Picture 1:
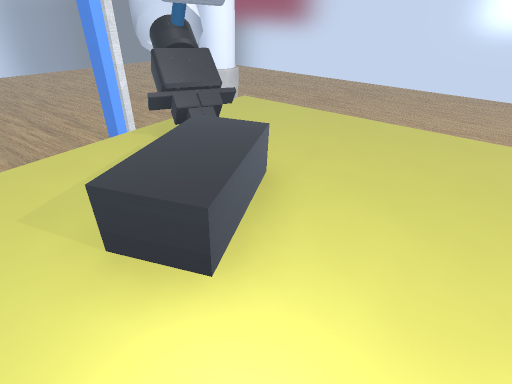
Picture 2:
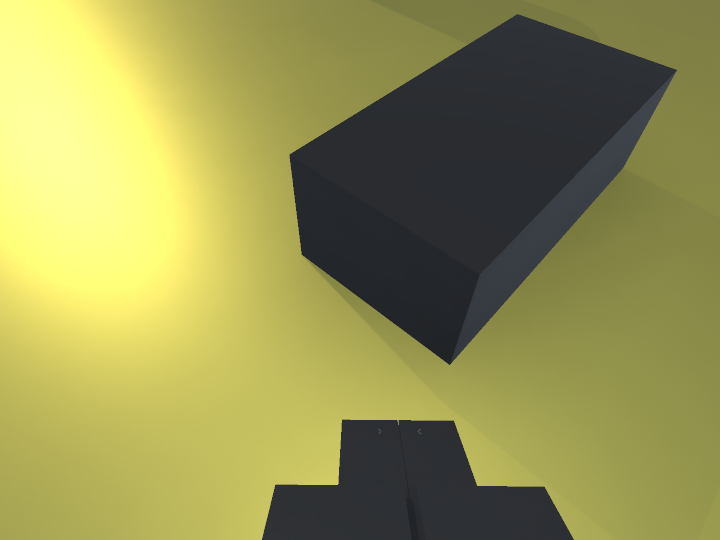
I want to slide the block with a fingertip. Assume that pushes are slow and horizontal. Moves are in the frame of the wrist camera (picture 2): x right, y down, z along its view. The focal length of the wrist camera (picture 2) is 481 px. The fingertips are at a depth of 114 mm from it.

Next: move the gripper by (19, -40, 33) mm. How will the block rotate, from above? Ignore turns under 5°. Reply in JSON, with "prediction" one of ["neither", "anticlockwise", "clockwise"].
{"prediction": "neither"}
